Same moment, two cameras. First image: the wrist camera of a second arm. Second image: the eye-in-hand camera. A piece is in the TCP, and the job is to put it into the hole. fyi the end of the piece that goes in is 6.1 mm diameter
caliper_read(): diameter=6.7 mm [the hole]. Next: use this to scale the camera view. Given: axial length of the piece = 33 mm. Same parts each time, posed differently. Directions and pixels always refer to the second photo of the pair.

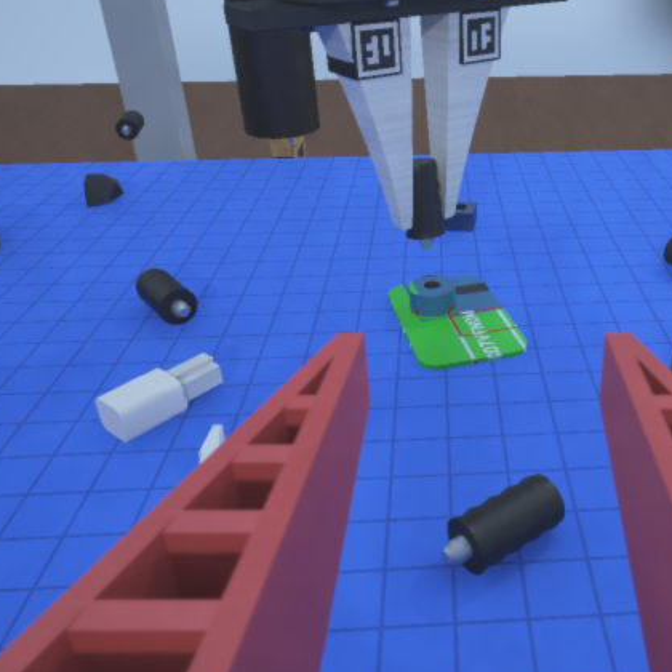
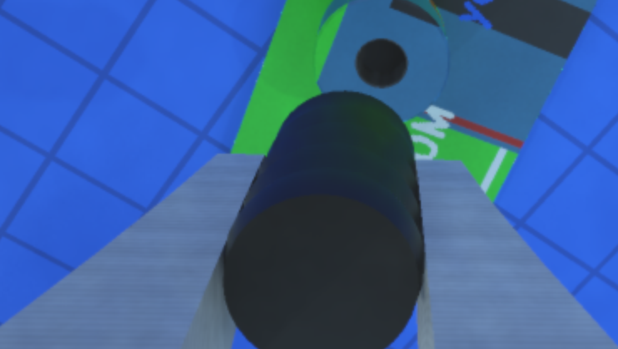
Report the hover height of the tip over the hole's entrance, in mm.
18.2

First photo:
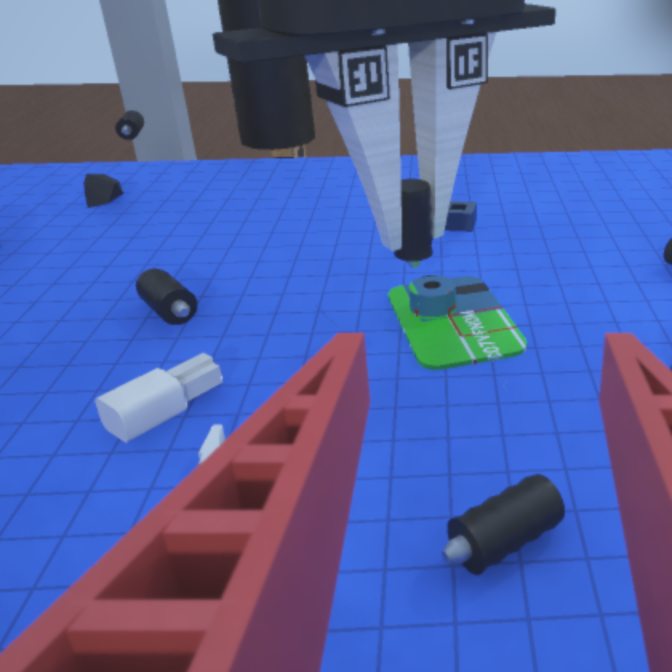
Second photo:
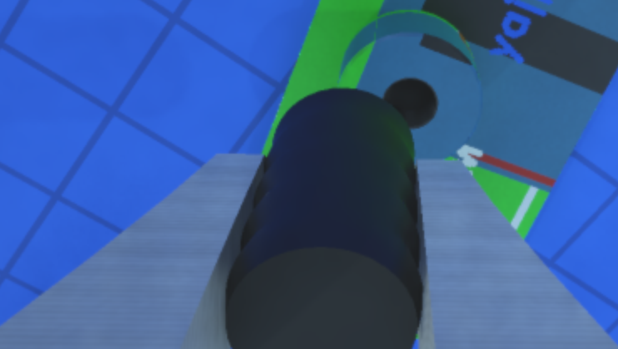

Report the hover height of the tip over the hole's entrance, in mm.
10.1
